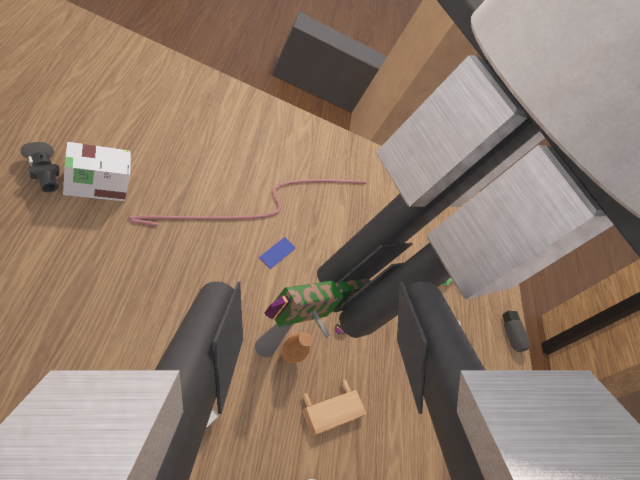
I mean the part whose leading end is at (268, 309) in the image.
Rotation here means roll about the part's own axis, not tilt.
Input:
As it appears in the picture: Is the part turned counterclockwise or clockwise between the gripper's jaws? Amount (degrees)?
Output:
Counterclockwise, 8°
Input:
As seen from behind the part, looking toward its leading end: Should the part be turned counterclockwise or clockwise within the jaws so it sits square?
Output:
Counterclockwise
